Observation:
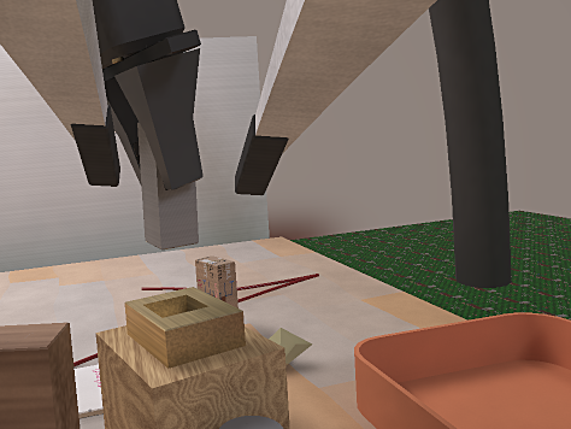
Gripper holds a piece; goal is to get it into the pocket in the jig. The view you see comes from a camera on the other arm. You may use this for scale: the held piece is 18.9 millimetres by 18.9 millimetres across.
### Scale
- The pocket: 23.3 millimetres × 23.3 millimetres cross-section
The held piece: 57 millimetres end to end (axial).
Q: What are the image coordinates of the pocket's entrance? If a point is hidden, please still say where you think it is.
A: [175, 305]

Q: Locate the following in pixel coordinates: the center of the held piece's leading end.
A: [171, 242]

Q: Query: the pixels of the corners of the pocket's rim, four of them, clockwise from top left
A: [142, 304], [186, 294], [209, 306], [162, 317]

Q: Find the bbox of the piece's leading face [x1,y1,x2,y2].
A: [147, 236, 196, 250]

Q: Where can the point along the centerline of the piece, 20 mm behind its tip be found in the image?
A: [169, 200]

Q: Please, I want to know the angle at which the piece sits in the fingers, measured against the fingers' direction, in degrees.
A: 14 deg

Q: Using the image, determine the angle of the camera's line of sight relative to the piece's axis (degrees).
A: 75 deg

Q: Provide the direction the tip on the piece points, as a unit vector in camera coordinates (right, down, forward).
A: [0.05, 0.99, 0.15]

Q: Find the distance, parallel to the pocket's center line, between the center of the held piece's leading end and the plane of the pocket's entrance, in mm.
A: 29 mm

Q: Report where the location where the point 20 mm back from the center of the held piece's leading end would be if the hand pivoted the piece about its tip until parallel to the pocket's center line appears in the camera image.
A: [168, 200]

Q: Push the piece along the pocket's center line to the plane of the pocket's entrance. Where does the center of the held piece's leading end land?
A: [176, 303]

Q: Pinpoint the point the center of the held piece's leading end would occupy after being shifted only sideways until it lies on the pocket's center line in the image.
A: [170, 244]

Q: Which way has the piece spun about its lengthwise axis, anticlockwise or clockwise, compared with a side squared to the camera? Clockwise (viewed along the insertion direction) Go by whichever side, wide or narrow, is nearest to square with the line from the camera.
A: anticlockwise

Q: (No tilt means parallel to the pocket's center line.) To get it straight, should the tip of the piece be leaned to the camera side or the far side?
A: Lean it 3° to the camera side.

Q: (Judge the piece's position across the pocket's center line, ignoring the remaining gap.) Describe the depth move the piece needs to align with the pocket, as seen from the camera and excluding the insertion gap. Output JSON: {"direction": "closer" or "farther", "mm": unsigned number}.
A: {"direction": "closer", "mm": 4}
